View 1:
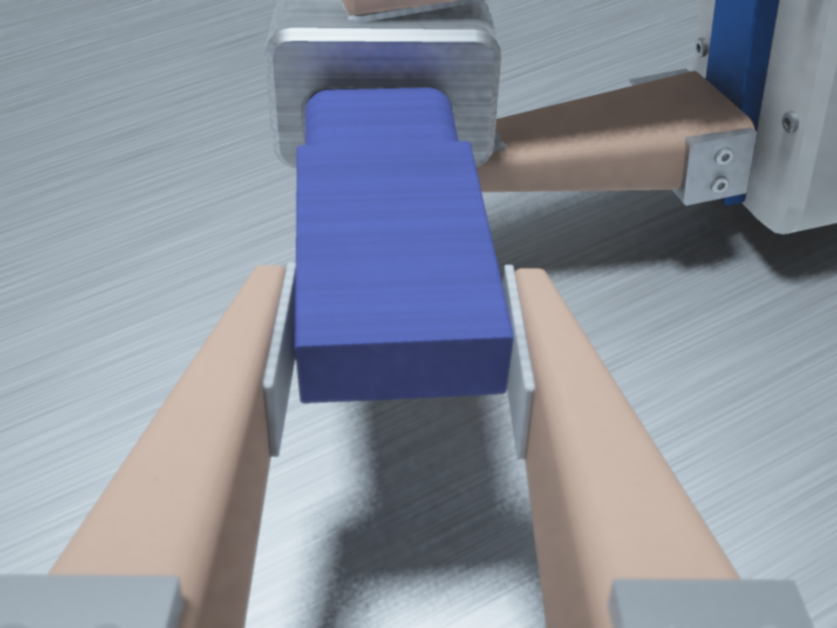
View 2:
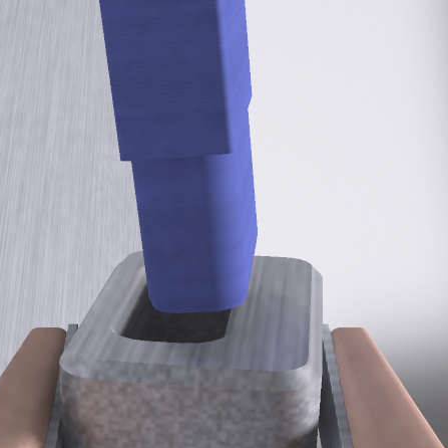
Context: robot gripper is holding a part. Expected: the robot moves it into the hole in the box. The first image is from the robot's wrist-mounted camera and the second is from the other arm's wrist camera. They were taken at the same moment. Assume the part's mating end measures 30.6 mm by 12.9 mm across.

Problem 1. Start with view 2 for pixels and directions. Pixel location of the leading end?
[207, 271]

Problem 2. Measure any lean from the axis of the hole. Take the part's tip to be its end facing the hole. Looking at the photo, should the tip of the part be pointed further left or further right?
It should be pointed further left.

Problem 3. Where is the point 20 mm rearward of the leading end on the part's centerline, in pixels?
[193, 128]

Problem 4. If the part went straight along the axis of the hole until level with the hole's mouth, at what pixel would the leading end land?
[207, 298]

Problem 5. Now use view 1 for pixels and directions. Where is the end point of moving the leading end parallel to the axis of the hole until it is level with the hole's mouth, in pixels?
[378, 106]

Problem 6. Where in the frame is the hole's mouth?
[379, 121]

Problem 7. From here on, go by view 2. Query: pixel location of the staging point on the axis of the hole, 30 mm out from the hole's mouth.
[184, 78]

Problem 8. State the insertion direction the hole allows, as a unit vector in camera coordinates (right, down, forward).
[-0.02, 0.92, 0.40]

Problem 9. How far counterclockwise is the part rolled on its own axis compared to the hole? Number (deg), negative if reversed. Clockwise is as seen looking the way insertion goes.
0

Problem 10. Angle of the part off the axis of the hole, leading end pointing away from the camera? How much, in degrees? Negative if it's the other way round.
2

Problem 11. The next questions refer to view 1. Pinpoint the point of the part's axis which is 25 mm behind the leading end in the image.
[385, 186]

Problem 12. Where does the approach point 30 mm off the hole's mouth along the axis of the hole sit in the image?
[380, 192]

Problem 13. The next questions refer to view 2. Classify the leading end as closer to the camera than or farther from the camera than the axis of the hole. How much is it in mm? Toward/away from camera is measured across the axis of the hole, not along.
0.2 mm closer

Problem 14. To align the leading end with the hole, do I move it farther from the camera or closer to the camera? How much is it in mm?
0.2 mm farther

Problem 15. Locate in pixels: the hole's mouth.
[181, 297]

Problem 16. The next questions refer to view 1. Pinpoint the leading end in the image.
[378, 114]

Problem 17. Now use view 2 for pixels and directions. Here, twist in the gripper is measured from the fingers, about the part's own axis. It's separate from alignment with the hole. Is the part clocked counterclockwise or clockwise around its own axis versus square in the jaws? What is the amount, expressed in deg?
0°

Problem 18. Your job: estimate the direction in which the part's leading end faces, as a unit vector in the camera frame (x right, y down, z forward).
[0.10, 0.90, 0.43]

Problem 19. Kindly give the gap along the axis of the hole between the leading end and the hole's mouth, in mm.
4.0

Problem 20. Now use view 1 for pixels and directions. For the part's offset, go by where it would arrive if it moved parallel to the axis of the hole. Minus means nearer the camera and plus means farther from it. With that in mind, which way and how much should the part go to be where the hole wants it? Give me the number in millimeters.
+3.6 mm

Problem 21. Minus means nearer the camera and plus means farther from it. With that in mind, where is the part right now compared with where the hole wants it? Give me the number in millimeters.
-3.6 mm
